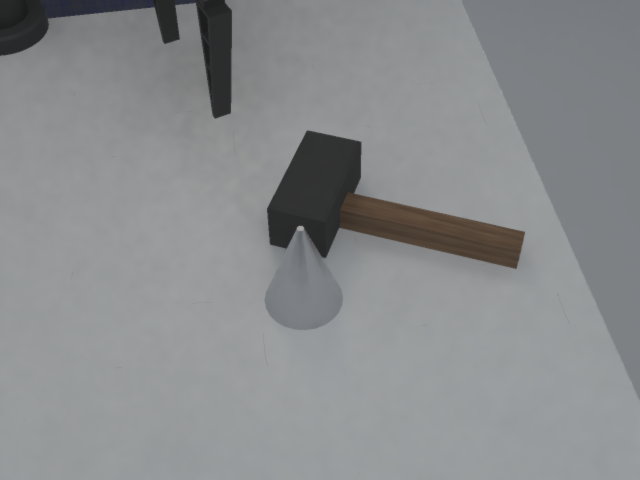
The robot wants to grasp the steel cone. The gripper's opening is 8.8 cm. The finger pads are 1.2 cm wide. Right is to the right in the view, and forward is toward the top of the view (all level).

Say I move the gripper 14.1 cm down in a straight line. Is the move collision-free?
Yes.
